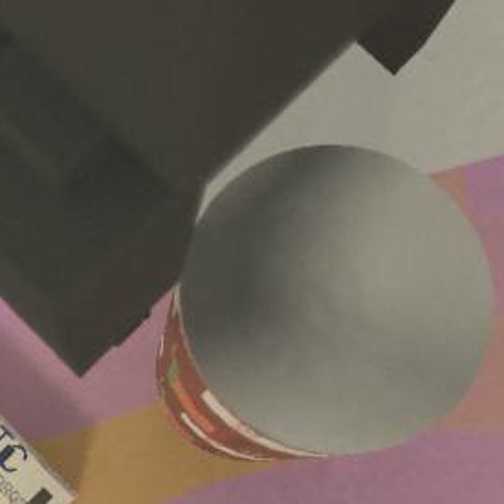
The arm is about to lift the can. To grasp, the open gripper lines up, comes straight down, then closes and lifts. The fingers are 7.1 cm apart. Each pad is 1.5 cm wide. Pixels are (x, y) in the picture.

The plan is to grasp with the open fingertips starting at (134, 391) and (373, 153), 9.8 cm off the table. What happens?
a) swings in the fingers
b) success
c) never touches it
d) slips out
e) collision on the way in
b
